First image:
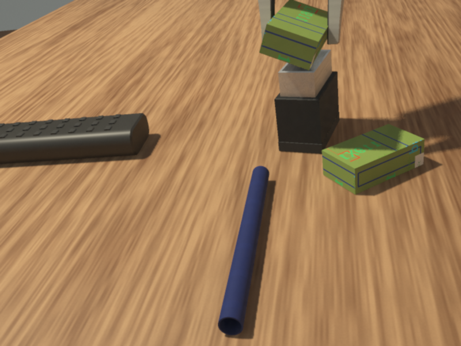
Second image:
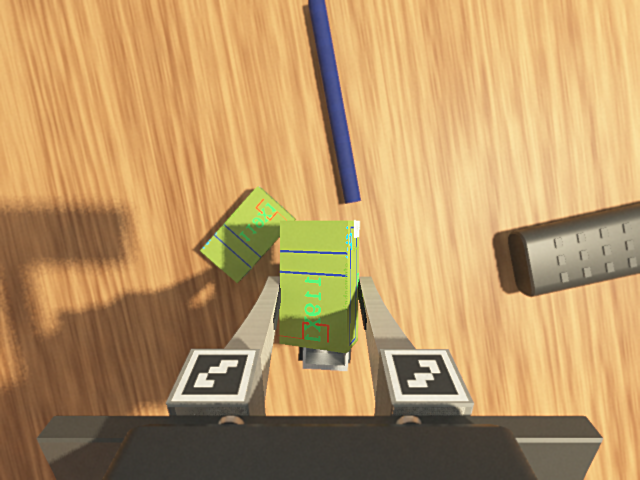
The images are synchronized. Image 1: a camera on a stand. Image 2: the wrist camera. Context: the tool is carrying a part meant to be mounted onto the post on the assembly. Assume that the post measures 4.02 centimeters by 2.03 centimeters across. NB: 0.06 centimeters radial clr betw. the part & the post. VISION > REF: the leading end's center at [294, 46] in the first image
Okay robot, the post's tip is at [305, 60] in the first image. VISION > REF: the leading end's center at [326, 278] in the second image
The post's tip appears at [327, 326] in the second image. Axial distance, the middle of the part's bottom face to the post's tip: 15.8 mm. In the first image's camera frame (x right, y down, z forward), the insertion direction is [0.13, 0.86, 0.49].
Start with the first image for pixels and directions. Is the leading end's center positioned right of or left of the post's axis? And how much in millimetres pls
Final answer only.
Left, 5 mm
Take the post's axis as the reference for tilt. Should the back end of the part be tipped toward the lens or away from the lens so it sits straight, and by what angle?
Away from the lens, 7°
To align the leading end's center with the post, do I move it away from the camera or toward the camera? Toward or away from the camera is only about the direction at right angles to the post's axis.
Away
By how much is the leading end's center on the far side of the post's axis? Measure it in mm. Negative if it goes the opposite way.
-23
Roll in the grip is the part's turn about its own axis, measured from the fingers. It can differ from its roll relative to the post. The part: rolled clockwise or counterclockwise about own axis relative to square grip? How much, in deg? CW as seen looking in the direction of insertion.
0 degrees
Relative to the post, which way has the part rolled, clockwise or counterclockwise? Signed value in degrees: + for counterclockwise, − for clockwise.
+3
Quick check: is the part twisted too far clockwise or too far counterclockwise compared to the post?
counterclockwise
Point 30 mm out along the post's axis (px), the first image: [302, 7]
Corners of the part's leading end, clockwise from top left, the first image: [282, 25], [326, 40], [308, 70], [259, 53]
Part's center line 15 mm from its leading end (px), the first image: [303, 18]
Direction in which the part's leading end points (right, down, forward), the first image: [-0.21, 0.77, 0.60]
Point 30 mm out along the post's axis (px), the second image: [329, 352]
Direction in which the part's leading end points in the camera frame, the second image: [0.36, -0.04, 0.93]
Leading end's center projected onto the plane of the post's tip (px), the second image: [326, 272]
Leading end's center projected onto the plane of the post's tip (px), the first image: [297, 75]
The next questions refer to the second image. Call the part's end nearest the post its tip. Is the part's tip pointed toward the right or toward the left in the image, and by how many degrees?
Toward the right, 21°
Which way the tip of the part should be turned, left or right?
It should be turned to the left.
